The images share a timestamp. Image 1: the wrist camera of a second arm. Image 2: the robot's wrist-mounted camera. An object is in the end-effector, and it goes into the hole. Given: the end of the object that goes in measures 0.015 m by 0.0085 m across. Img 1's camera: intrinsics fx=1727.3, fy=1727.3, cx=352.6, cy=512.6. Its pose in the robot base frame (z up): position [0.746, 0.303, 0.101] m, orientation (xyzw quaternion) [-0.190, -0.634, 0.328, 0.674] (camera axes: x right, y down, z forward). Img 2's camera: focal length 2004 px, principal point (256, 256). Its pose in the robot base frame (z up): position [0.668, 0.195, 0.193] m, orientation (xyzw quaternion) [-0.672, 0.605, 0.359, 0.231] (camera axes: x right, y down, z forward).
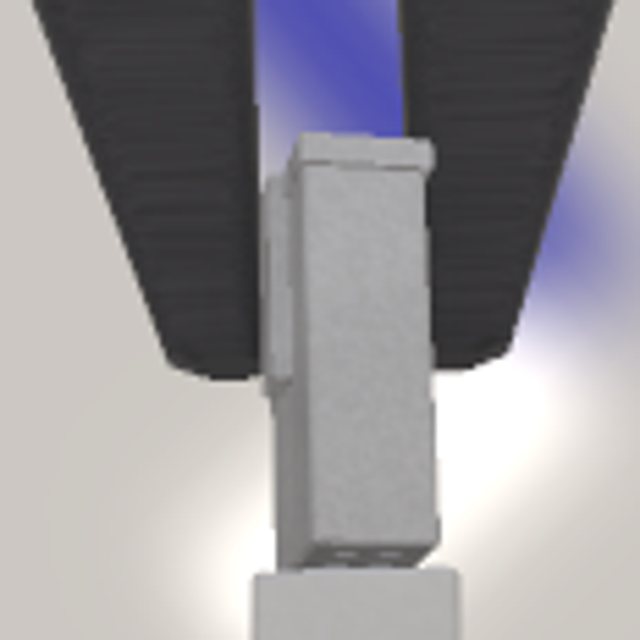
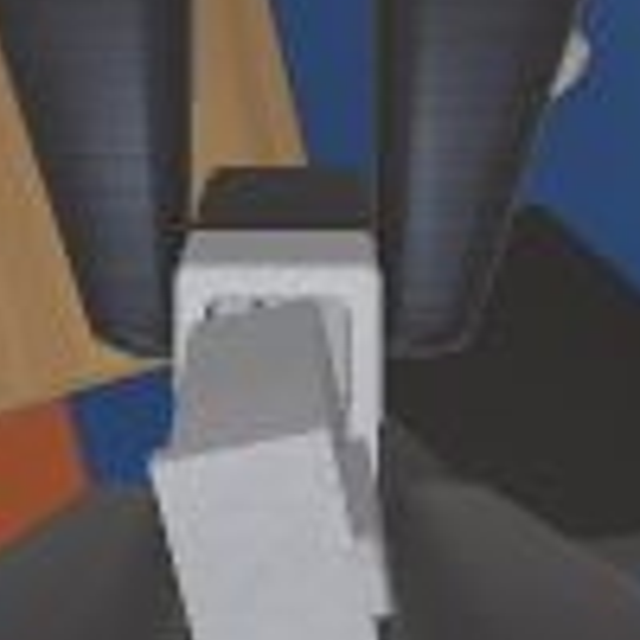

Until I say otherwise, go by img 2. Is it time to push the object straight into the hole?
Not yet. Tilt the object's rear end 2° towards the camera, pivoting on its tip. Roll it 12° clockwise, as seen from its rear end. Then slide it straight in.
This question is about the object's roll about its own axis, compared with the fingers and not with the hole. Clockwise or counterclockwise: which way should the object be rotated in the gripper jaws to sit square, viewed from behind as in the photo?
Clockwise
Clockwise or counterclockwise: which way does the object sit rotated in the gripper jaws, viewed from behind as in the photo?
Counterclockwise
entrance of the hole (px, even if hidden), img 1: (355, 592)
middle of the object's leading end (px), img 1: (354, 569)
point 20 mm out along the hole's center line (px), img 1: (348, 308)
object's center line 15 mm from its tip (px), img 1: (347, 358)
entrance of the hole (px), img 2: (278, 414)
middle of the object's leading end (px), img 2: (277, 419)
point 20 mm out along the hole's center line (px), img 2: (272, 517)
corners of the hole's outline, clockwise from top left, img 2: (204, 294), (350, 295), (349, 531), (207, 531)
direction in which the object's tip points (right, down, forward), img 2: [0.01, -0.24, 0.97]
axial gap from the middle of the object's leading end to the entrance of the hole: 1.5 mm
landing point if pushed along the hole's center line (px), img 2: (278, 413)
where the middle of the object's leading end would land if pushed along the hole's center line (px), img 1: (355, 591)
